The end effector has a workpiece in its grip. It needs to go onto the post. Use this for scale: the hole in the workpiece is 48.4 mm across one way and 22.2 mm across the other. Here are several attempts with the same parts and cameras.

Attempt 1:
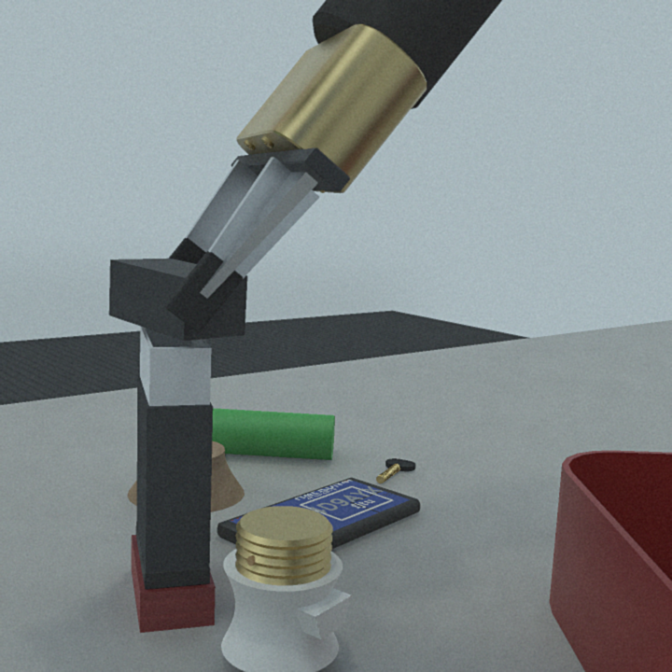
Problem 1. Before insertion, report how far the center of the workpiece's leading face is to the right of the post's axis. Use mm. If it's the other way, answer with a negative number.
0.3
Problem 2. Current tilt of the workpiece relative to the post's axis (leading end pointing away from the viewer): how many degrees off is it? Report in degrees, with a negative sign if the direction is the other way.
1
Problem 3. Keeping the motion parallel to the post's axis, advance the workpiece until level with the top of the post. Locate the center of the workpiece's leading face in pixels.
(174, 336)
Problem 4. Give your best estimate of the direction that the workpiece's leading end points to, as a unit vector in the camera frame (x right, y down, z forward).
[-0.07, 0.98, 0.18]
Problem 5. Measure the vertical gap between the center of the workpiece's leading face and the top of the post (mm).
4.2

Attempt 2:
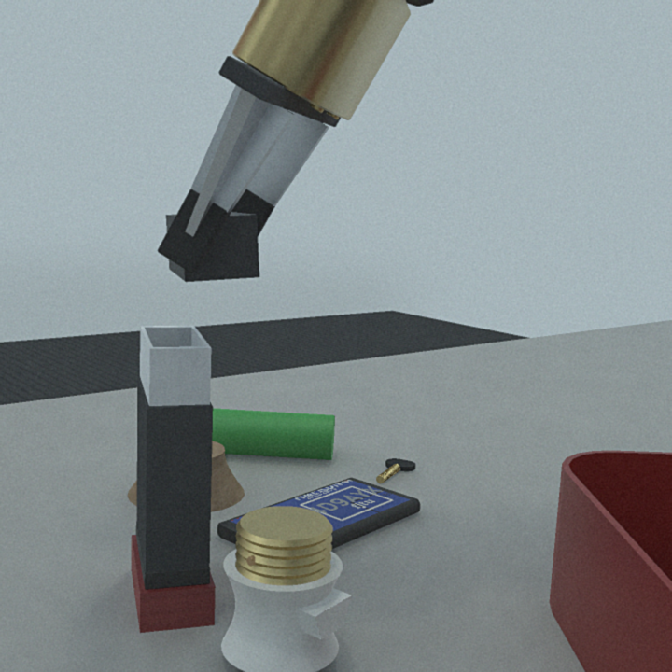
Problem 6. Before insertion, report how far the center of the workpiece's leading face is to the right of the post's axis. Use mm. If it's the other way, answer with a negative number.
13.6
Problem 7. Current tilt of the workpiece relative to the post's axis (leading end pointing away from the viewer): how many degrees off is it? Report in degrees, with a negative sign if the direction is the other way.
-1
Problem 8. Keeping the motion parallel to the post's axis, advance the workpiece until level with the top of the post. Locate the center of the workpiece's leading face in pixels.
(210, 336)
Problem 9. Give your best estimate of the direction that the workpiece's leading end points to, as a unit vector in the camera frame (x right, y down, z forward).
[0.03, 0.99, 0.17]
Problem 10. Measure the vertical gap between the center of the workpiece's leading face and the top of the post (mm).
24.0

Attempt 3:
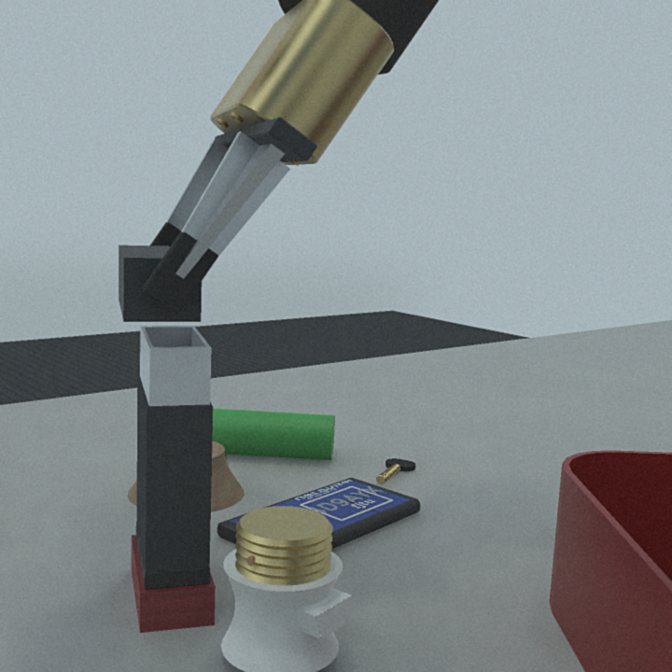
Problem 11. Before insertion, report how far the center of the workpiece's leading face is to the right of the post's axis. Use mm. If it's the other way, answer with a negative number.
-6.2
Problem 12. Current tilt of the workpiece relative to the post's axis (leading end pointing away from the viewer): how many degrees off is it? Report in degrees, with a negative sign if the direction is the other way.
0
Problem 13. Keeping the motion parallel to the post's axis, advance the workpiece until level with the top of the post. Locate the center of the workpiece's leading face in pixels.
(156, 337)
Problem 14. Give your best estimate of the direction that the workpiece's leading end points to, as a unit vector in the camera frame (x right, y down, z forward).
[-0.04, 0.98, 0.17]
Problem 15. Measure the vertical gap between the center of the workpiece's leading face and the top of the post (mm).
9.9

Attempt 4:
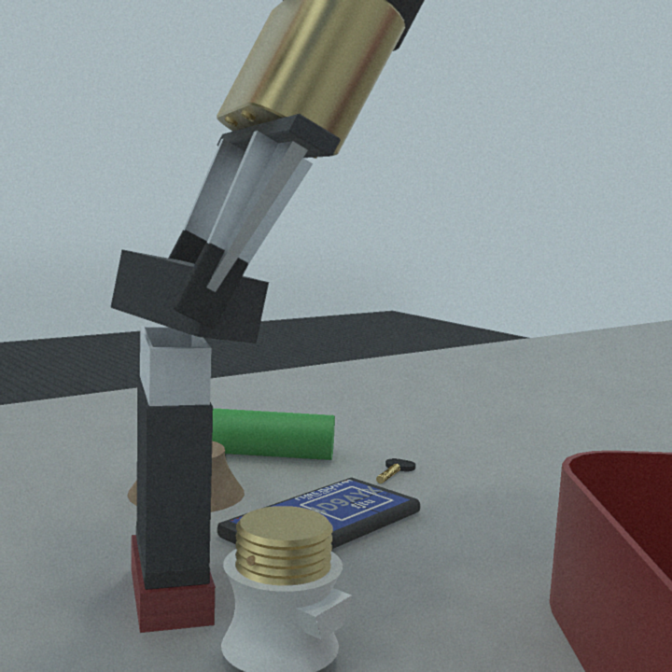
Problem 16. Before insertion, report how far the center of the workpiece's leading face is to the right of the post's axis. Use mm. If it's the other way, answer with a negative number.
2.7
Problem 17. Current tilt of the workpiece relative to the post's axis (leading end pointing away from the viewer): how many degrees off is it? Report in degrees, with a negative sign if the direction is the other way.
-4
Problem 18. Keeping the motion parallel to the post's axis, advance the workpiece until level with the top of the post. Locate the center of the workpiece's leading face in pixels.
(181, 344)
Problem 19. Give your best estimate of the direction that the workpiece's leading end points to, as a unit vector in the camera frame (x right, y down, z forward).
[-0.21, 0.98, 0.07]
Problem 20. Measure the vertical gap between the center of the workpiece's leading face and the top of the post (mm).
6.9

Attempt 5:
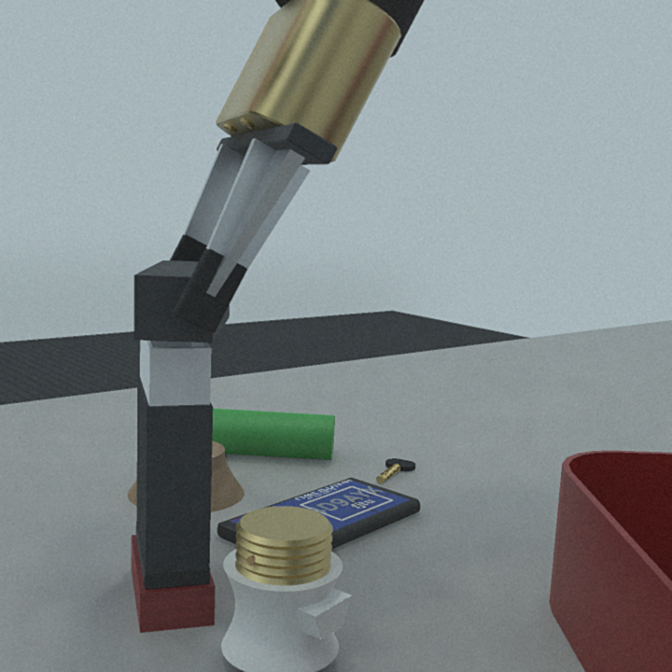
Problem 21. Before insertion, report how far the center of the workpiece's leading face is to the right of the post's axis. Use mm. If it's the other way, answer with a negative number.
4.3
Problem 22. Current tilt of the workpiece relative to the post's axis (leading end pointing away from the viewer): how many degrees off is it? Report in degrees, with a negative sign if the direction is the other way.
0
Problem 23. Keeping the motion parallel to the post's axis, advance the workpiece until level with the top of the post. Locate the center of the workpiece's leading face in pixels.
(185, 341)
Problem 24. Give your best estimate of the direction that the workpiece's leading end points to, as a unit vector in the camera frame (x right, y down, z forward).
[-0.04, 0.98, 0.17]
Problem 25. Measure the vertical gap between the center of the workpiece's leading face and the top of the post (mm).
4.9

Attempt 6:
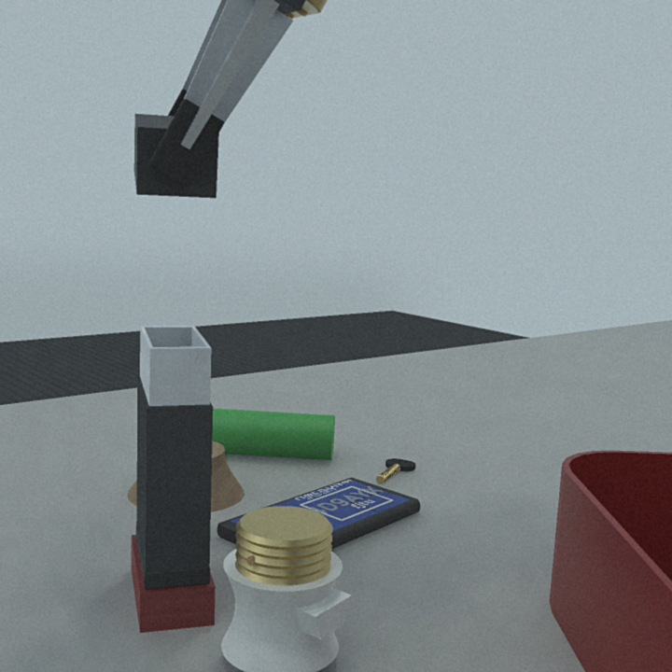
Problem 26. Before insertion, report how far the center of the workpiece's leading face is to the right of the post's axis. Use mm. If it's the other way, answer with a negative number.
-1.2
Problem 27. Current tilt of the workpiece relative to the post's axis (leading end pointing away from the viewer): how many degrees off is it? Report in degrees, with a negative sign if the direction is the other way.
8
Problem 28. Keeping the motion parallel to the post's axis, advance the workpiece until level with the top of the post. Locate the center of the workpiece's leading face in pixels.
(170, 338)
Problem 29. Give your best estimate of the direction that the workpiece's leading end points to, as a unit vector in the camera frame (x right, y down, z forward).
[-0.08, 0.95, 0.30]
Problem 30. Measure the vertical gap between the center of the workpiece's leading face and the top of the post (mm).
56.3

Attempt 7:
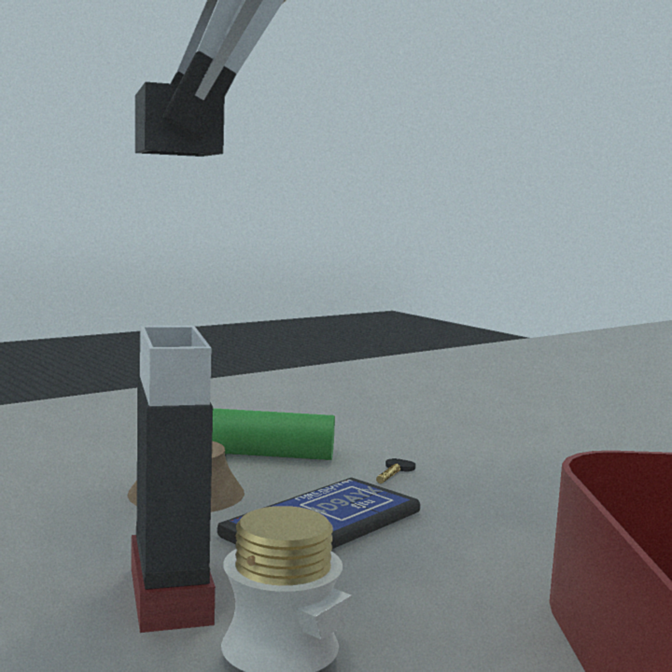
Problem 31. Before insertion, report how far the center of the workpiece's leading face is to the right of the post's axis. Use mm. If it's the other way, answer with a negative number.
0.0
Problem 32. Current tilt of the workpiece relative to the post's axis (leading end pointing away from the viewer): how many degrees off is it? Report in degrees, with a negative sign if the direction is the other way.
0
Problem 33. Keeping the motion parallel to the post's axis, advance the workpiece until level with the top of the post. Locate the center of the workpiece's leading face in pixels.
(173, 336)
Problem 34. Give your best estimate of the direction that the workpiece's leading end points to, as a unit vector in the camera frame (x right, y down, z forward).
[-0.04, 0.98, 0.17]
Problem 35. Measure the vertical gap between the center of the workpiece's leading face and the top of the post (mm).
67.3

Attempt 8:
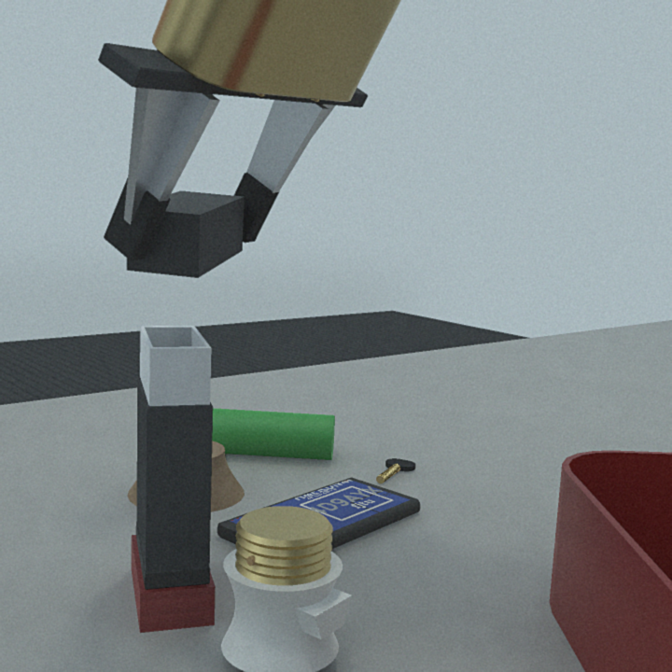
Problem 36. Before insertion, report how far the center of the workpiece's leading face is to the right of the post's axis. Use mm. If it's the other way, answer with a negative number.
5.0
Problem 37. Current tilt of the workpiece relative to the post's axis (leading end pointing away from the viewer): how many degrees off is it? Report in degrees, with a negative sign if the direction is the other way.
7
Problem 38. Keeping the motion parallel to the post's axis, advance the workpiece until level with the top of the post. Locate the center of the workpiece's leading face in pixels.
(187, 336)
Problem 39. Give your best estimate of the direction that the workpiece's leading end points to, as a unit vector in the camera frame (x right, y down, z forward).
[-0.07, 0.96, 0.28]
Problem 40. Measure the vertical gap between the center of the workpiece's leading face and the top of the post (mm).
28.6
